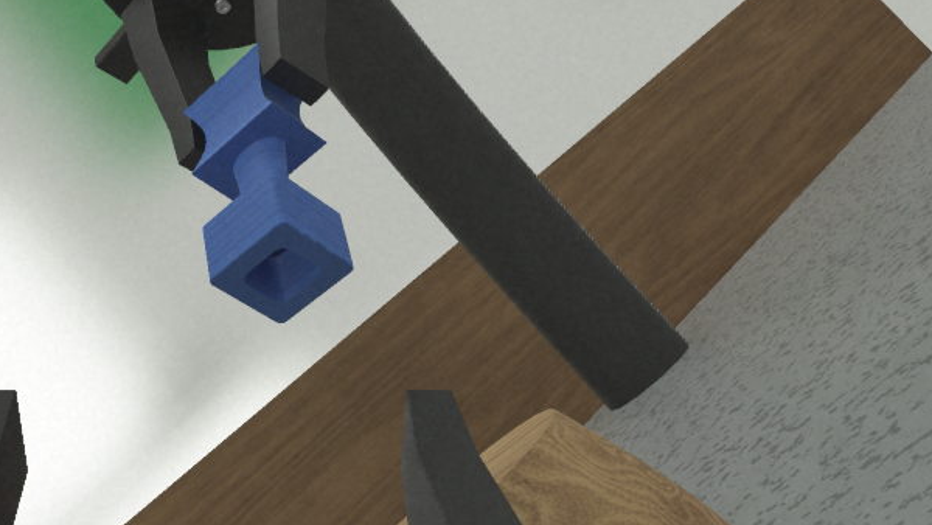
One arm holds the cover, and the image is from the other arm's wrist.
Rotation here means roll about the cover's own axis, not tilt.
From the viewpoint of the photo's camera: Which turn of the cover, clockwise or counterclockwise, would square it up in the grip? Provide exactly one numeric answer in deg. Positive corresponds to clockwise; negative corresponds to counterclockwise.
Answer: -4.5
